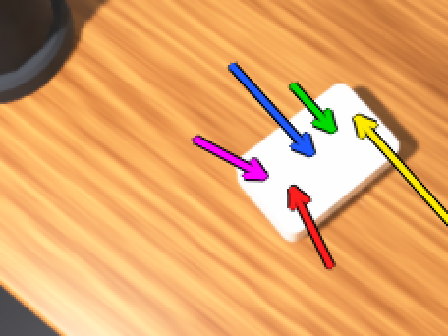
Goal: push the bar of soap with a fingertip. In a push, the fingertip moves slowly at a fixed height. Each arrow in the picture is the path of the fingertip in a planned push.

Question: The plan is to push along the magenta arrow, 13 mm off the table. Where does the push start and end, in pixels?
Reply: From (196, 139) to (263, 176)

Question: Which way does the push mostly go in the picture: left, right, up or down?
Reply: right

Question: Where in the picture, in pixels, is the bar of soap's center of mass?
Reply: (316, 162)

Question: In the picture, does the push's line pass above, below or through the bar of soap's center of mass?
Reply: Below it

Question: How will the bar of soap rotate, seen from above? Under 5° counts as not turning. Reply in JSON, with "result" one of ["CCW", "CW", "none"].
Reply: {"result": "CCW"}
